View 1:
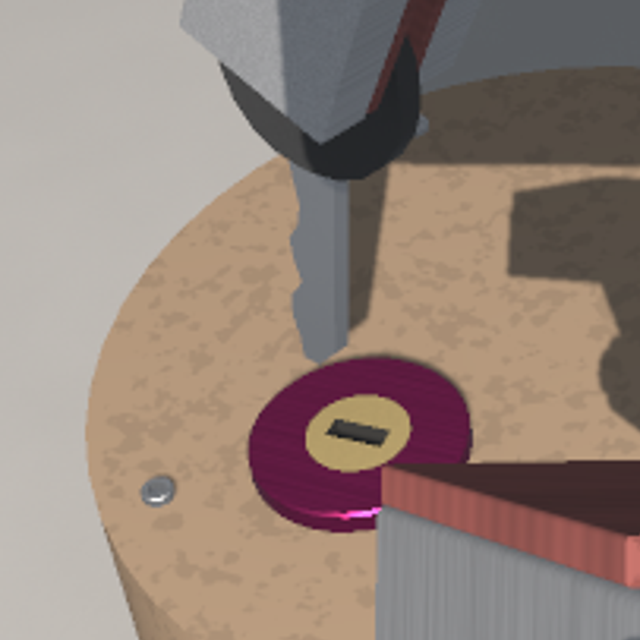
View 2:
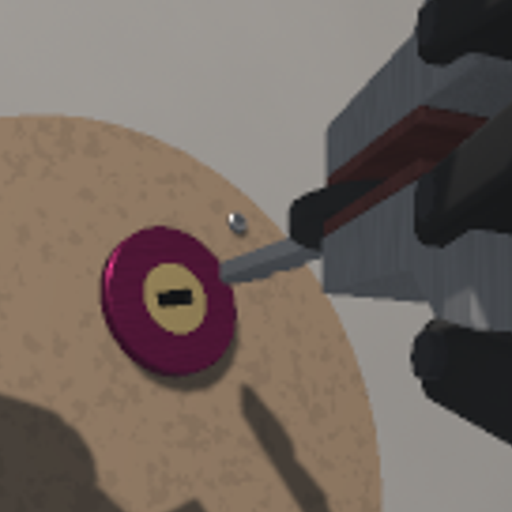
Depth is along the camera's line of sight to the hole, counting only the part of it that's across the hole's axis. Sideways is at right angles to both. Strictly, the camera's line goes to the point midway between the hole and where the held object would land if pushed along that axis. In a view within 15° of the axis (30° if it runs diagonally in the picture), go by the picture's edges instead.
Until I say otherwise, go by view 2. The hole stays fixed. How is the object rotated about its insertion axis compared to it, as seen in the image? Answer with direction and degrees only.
clockwise 13 degrees
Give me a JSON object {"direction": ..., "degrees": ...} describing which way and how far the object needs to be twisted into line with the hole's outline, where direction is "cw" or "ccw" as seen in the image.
{"direction": "ccw", "degrees": 13}
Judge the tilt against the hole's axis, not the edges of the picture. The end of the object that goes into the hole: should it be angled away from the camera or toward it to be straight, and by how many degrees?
Toward the camera, 8°
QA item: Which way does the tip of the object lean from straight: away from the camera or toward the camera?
The tip leans 8° away from the camera.
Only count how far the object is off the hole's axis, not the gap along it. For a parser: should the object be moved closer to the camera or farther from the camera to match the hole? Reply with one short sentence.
It should be moved closer to the camera.
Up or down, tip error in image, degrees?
Up 5°
